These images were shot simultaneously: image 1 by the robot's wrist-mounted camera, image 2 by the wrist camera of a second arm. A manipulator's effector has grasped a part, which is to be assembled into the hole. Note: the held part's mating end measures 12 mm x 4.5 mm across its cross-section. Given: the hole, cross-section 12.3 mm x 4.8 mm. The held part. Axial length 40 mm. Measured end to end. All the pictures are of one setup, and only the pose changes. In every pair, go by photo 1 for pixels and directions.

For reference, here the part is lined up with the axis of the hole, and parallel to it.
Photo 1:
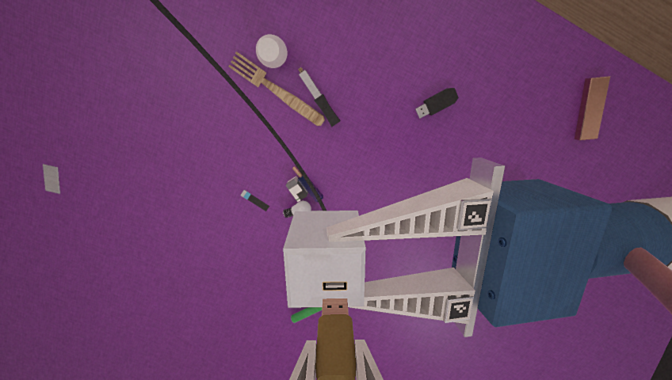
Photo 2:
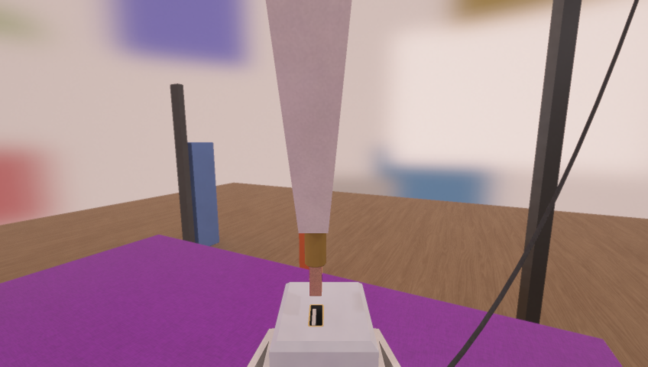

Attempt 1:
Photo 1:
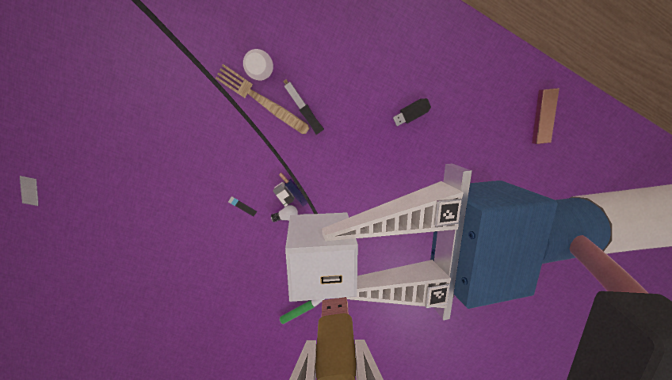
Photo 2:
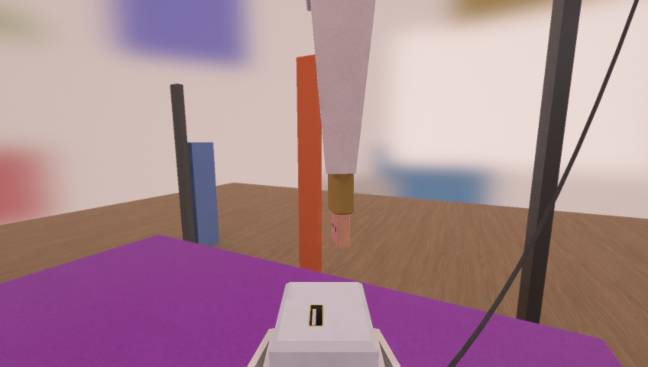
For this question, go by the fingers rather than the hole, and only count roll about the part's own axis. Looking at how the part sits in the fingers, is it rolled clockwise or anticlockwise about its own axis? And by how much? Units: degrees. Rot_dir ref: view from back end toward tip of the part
9° anticlockwise
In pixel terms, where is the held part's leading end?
[335, 301]
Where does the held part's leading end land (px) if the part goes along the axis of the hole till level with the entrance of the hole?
[330, 266]
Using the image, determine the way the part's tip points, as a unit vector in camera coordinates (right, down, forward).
[-0.01, -0.33, 0.94]
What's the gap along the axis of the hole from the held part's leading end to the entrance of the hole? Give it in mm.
30 mm

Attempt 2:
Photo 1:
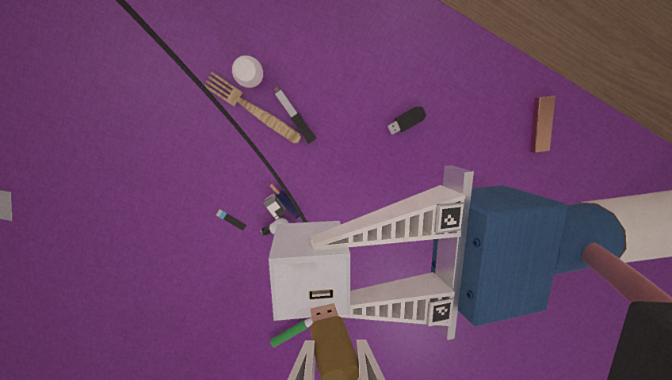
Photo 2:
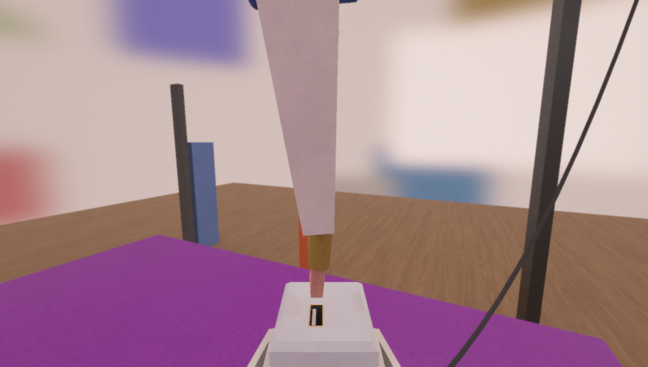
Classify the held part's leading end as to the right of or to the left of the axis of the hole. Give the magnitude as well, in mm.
0 mm
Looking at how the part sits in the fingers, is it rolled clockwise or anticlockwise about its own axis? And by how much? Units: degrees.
6° anticlockwise
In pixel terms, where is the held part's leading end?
[322, 309]
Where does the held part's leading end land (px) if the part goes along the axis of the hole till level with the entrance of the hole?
[321, 294]
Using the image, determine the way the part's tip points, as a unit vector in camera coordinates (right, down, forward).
[-0.21, -0.18, 0.96]
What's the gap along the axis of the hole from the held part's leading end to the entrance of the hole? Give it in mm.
12 mm

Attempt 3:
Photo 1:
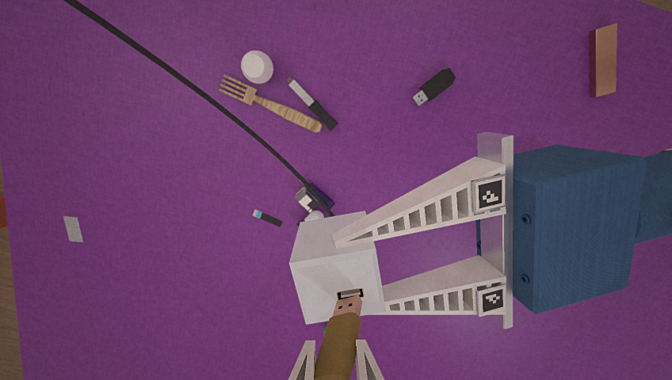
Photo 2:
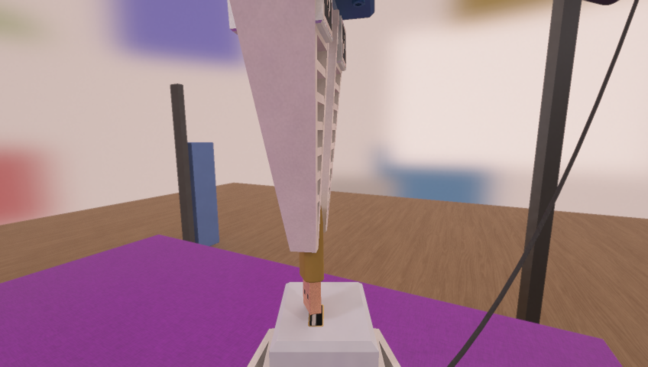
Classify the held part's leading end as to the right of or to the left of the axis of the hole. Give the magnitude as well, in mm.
1 mm left
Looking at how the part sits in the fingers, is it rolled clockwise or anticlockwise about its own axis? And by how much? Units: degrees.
27° anticlockwise
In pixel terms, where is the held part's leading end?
[349, 301]
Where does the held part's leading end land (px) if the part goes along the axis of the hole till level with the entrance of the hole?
[349, 297]
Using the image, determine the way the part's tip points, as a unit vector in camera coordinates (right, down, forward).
[0.21, -0.36, 0.91]
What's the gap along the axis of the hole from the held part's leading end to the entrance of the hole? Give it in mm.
2 mm

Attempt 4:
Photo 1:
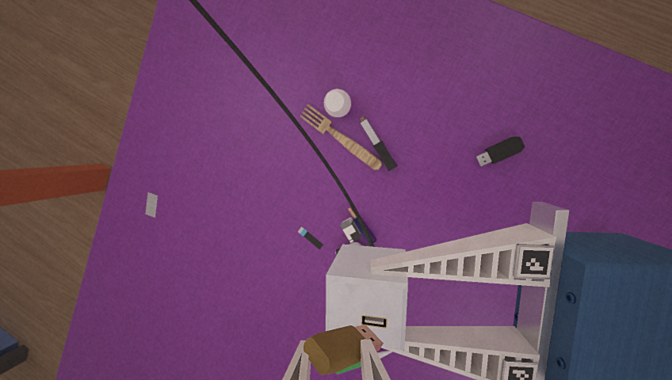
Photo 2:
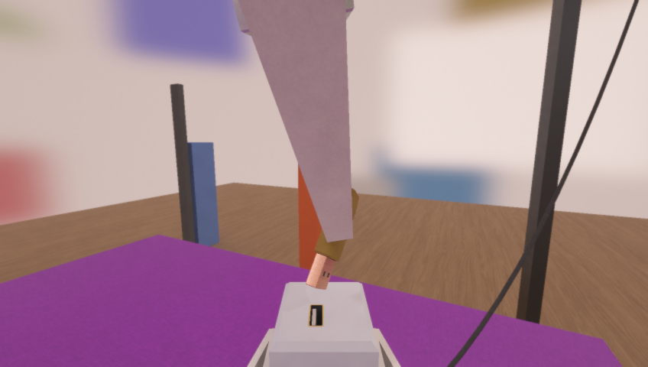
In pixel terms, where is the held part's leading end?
[371, 337]
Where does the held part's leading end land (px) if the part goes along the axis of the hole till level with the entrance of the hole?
[374, 321]
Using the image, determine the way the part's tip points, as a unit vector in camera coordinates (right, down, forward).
[0.60, 0.23, 0.77]
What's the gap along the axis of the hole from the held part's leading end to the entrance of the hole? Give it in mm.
12 mm
